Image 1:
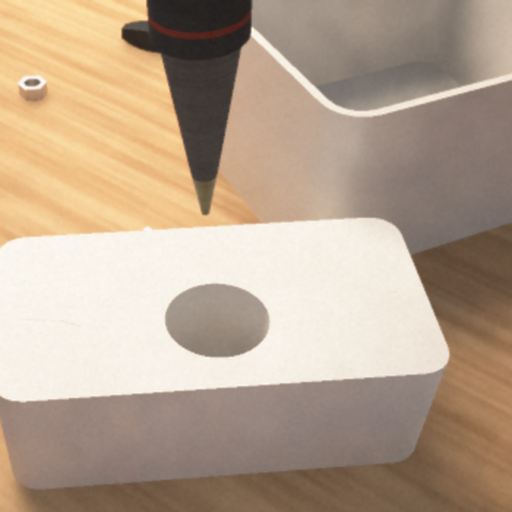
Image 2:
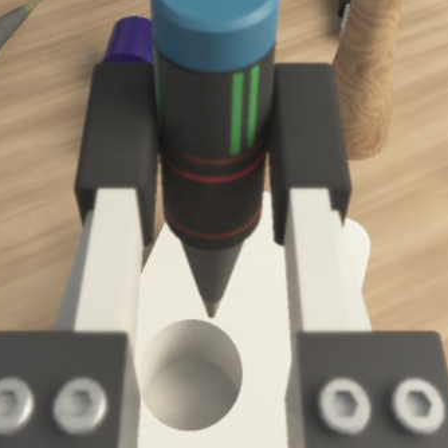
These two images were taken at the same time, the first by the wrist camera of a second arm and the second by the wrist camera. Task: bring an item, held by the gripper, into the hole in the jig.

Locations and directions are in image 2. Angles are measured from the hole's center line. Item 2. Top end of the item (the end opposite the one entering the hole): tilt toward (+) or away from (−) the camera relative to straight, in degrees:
-4°
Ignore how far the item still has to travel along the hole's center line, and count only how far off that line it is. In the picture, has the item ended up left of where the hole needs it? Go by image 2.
No
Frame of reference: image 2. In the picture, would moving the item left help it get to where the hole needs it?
Yes
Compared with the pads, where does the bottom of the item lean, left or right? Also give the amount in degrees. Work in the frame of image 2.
1 degree left
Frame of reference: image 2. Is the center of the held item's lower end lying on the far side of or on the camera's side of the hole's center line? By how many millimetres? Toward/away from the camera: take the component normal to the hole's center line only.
2 mm to the far side
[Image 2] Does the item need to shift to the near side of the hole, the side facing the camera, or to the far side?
near
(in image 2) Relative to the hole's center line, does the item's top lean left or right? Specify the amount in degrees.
1 degree right
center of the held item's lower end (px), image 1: (205, 212)
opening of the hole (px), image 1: (217, 319)
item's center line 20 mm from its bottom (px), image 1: (203, 134)
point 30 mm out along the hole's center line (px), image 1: (224, 220)
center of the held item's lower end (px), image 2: (211, 314)
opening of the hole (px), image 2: (190, 372)
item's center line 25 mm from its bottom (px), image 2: (212, 252)
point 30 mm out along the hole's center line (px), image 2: (187, 320)
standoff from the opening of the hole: 29 mm
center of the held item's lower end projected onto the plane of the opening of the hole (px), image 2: (212, 364)
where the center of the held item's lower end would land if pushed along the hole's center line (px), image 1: (200, 307)
